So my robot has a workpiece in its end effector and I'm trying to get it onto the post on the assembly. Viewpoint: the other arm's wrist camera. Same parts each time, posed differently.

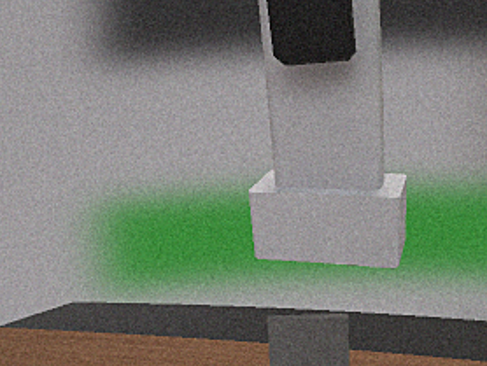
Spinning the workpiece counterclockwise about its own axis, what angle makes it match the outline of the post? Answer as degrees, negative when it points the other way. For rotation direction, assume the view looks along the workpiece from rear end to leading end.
14.9
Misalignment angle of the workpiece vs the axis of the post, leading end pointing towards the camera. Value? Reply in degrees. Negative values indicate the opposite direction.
-16.9
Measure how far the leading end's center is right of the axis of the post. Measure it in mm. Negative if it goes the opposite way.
5.0
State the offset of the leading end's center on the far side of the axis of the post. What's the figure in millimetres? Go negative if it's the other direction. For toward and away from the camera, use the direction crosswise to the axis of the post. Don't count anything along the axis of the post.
1.6
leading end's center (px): (332,248)
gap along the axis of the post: 12.7 mm

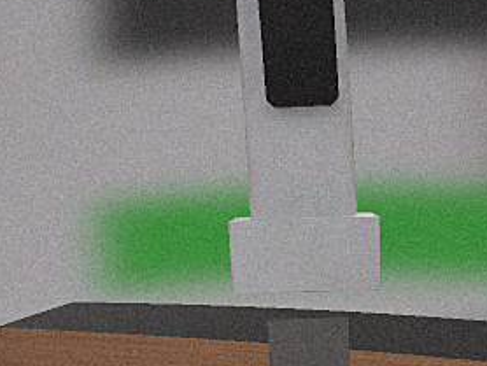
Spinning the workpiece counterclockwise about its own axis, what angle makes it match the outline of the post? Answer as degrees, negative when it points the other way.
0.0
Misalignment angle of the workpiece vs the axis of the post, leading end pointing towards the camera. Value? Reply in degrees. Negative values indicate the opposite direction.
0.0
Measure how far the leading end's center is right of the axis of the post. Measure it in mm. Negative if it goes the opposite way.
0.0
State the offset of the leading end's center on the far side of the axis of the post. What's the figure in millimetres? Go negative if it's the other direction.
0.0
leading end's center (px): (306,285)
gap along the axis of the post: 5.9 mm

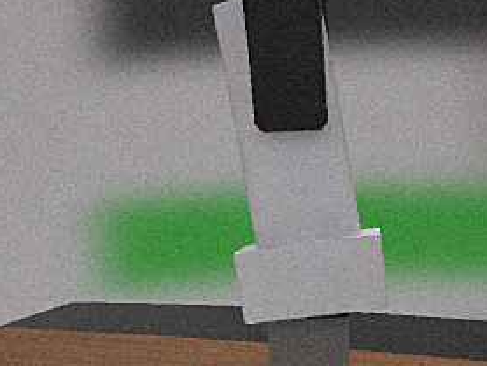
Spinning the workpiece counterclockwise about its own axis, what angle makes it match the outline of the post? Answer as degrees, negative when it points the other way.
7.2
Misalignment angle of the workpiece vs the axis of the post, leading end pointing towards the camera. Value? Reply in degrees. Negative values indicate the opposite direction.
0.0
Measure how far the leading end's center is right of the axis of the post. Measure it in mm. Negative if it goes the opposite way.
2.3
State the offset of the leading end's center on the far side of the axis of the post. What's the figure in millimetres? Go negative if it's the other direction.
0.0
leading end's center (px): (319,307)
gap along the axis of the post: 1.7 mm

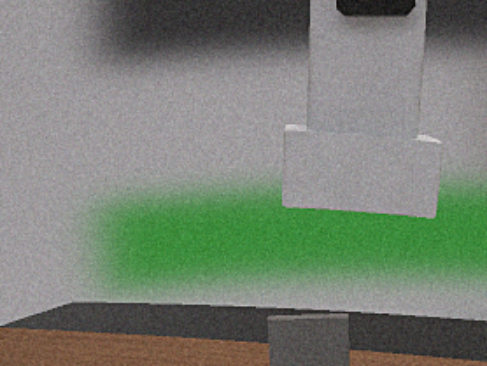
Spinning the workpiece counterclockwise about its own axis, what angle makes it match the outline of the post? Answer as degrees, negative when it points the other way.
0.0
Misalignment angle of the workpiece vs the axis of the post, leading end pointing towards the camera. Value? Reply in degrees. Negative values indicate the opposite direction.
-9.6
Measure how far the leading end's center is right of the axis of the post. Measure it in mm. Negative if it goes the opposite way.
9.6
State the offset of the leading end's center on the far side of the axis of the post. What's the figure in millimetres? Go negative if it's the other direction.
-2.4
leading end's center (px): (356,203)
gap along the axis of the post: 21.1 mm

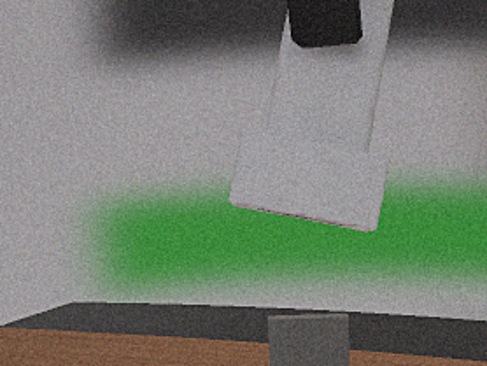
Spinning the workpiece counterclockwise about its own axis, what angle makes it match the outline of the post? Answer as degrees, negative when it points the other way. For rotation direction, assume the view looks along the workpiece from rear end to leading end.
-0.3
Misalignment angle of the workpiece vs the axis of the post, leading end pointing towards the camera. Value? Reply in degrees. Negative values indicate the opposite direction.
5.8
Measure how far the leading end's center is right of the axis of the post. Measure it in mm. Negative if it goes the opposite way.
-0.3
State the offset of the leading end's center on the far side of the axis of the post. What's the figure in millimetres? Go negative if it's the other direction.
0.5
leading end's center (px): (302,217)
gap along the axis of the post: 18.7 mm

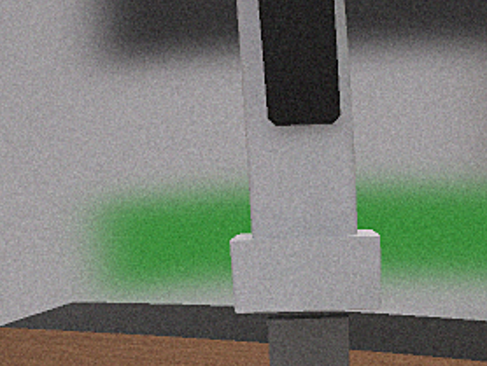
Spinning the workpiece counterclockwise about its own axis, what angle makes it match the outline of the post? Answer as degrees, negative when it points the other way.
0.0
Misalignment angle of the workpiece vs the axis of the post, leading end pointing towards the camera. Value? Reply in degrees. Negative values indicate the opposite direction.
-0.4
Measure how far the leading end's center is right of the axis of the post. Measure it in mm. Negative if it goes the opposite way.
0.1
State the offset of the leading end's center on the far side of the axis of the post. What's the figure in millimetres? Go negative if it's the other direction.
0.0
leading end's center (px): (307,303)
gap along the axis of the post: 2.6 mm

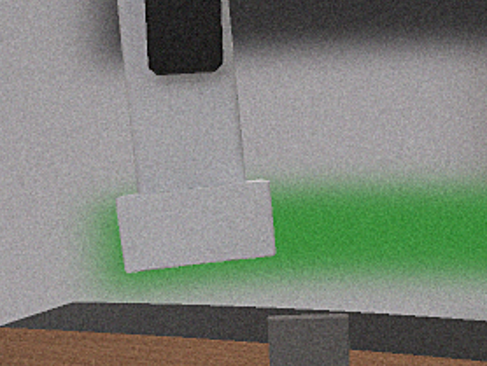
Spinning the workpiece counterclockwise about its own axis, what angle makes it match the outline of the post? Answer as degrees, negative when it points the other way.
-10.3
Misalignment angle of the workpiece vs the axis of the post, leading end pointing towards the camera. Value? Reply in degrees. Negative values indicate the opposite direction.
-2.2
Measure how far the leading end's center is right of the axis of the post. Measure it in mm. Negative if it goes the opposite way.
-19.3
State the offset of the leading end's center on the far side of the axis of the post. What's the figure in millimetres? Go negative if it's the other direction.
-1.6
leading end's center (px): (200,258)
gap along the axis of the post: 12.5 mm

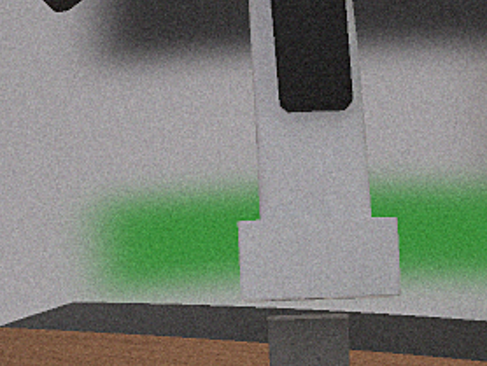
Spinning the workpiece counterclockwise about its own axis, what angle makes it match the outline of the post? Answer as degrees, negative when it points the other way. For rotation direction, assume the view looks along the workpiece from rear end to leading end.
-3.2
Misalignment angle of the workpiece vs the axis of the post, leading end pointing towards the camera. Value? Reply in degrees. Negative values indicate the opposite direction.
12.3
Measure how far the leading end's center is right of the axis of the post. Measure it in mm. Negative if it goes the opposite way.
2.1
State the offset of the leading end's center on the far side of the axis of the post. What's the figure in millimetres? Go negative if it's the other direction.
-8.6
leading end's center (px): (318,298)
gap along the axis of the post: 5.0 mm
